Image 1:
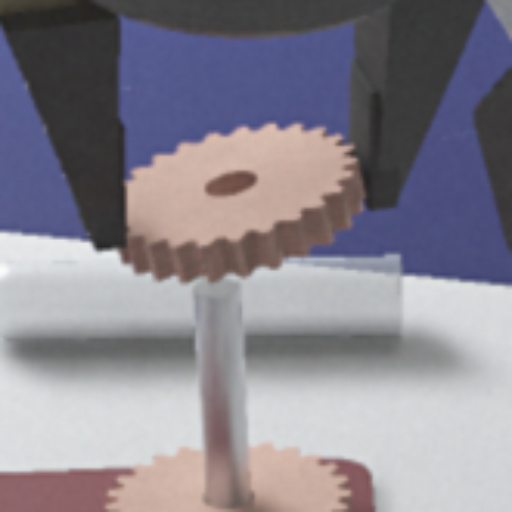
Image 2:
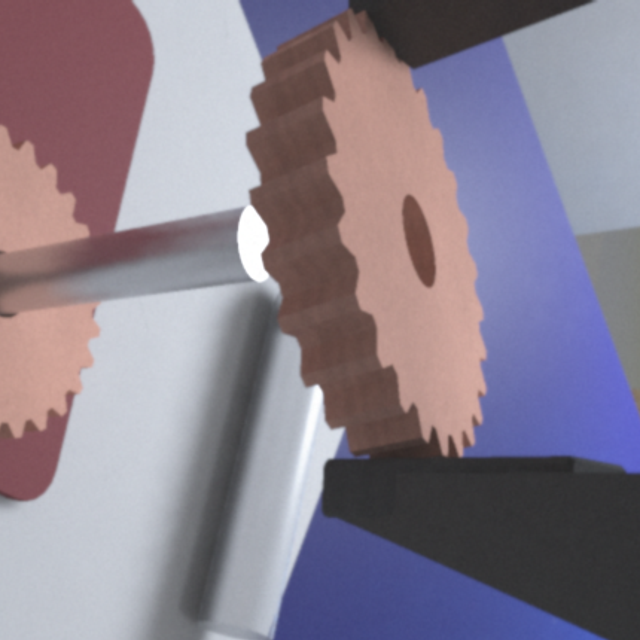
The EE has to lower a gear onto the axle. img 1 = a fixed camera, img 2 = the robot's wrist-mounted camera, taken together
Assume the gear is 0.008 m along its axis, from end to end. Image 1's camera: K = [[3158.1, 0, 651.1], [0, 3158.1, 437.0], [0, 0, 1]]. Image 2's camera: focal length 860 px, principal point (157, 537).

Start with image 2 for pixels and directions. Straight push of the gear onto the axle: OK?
Not yet. Swing the gear's tail end 10° down in the image and 4° closer to the camera, pivoting on its leading end. Shift the gear 4.2 mm up in the image and 3.6 mm farther from the camera. Then push it straight on.
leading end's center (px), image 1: (240, 220)
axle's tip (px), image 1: (216, 287)
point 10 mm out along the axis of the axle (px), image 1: (213, 241)
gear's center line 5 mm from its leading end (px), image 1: (234, 198)
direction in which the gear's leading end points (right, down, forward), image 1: [0.17, 0.84, 0.52]
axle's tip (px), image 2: (257, 243)
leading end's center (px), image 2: (352, 264)
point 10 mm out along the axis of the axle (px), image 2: (327, 231)
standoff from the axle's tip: 14.5 mm
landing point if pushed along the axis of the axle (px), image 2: (247, 278)
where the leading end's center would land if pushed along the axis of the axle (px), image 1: (244, 287)
